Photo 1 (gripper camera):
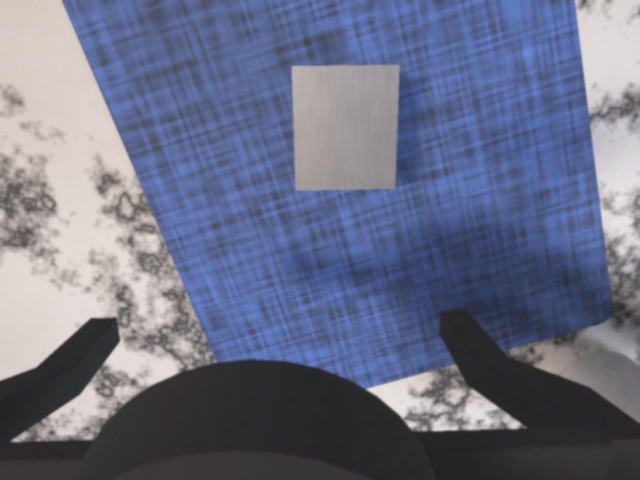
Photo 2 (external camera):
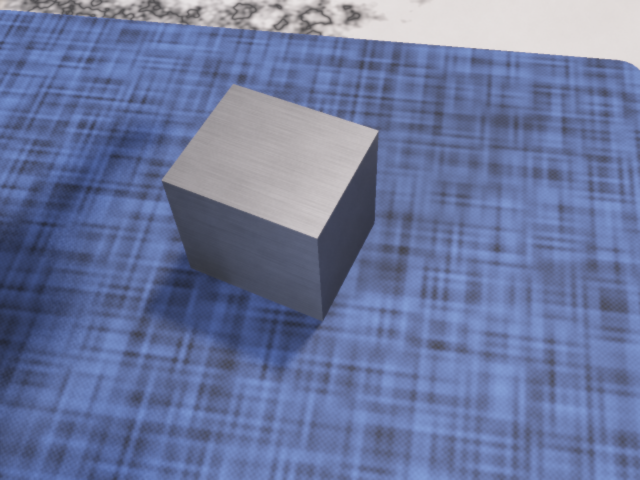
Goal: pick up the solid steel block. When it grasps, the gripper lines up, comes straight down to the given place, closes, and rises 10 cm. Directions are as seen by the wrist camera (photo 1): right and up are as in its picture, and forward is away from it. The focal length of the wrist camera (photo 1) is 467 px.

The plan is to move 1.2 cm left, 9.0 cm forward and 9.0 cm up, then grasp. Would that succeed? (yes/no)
no
